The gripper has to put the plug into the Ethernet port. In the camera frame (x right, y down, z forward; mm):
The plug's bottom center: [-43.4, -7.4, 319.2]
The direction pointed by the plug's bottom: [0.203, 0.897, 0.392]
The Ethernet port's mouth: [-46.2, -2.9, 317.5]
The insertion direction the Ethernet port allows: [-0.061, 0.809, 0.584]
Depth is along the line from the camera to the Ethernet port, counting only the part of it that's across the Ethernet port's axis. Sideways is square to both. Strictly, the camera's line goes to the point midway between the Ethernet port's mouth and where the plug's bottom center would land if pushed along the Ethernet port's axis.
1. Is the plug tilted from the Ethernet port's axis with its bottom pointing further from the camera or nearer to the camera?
Nearer

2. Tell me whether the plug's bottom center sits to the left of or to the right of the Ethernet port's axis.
Right

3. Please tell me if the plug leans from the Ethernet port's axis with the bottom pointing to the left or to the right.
Right

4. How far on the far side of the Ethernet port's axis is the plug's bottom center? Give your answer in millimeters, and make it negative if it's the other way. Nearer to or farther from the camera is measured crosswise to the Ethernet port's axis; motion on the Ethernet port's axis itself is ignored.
4
